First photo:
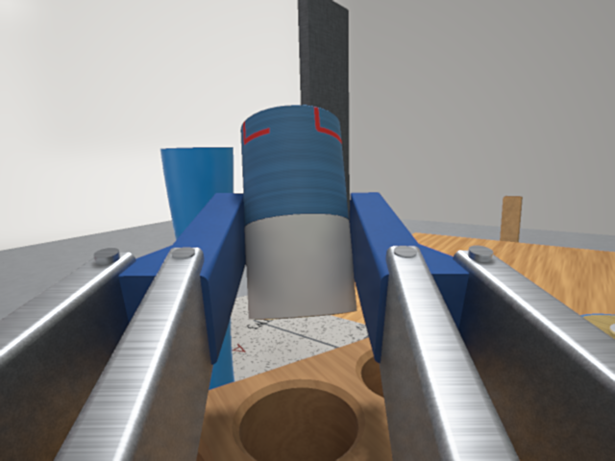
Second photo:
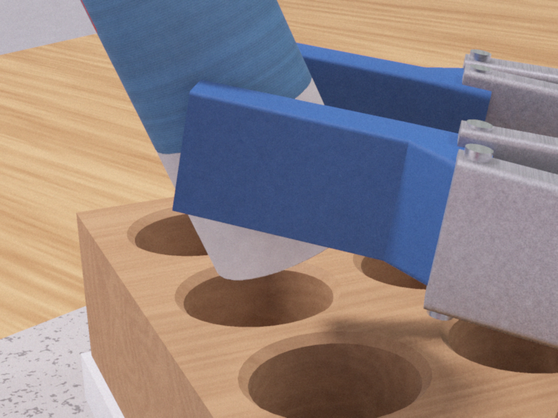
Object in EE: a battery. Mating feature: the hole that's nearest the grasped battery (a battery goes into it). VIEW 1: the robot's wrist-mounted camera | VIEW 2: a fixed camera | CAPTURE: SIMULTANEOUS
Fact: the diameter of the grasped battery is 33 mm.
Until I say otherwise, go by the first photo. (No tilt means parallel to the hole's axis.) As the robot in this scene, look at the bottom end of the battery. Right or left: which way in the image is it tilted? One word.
right

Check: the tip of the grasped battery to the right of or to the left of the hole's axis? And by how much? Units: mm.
2 mm right

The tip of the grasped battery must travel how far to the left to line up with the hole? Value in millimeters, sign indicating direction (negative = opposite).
2

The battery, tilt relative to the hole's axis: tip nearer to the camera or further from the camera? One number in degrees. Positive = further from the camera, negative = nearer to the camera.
-22

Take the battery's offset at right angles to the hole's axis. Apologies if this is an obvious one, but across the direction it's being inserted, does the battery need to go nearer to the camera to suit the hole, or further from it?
nearer

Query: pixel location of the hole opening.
(298, 417)

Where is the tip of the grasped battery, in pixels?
(303, 315)

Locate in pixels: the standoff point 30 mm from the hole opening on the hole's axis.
(295, 323)

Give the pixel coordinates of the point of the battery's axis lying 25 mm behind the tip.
(297, 234)

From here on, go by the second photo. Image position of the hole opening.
(334, 373)

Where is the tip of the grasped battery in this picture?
(292, 236)

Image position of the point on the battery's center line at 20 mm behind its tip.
(250, 148)

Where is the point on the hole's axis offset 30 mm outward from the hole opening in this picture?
(330, 237)

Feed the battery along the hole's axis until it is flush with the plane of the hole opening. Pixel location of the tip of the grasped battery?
(298, 367)

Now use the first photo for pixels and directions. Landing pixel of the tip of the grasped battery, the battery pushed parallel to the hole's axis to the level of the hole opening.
(305, 400)

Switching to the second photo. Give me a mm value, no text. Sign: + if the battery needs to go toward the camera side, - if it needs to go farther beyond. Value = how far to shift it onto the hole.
3

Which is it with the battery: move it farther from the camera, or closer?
Move it closer to the camera, 3 mm.

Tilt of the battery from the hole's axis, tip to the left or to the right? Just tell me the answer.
right
